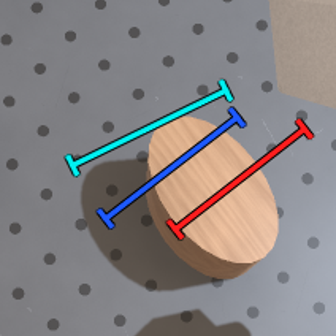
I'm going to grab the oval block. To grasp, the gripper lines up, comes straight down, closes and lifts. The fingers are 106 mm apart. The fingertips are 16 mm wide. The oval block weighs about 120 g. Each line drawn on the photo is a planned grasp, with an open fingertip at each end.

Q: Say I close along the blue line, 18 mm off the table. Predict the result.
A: It's held firmly, and lifts cleanly.
